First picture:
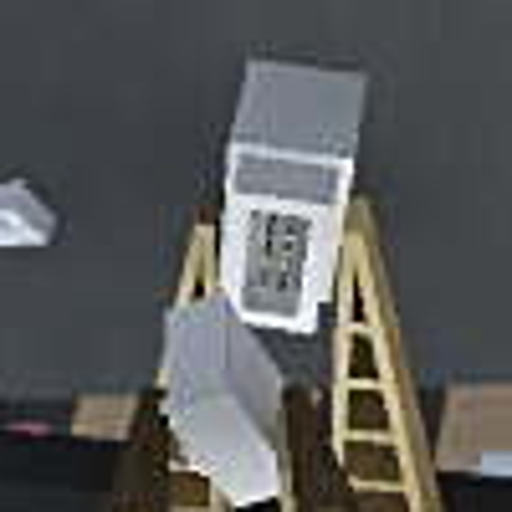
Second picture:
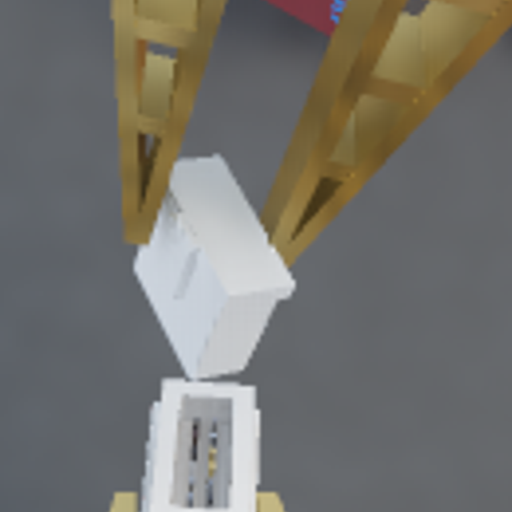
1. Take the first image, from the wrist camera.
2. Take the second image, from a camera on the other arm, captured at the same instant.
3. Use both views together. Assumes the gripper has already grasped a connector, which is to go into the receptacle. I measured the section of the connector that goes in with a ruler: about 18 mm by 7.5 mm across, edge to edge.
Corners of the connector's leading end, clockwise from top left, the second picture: (131, 267), (186, 258), (246, 370), (189, 382)
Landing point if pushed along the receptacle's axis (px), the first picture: (251, 231)
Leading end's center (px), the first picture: (226, 346)
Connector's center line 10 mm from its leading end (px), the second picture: (210, 258)
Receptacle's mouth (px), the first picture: (274, 265)
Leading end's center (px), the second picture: (187, 317)
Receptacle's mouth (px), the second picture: (203, 450)
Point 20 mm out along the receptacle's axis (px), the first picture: (250, 384)
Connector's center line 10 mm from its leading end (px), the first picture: (230, 414)
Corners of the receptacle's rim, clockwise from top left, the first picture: (249, 209), (312, 218), (297, 318), (239, 309)
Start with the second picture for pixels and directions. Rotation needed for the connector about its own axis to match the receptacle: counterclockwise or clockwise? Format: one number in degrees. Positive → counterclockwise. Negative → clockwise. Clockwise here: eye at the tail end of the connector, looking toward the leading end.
-28
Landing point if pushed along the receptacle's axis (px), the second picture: (181, 415)
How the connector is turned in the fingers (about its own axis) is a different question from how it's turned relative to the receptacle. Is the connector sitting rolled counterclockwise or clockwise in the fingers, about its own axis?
Counterclockwise
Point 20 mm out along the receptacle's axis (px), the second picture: (214, 351)
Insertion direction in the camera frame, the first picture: [0.19, -0.77, 0.61]
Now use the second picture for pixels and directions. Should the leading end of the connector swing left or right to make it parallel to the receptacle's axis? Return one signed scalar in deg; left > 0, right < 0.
-12
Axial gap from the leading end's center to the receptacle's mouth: 19.4 mm
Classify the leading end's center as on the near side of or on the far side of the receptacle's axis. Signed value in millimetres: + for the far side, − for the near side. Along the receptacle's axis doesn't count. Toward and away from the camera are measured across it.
+5.4
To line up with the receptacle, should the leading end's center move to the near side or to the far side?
Near side
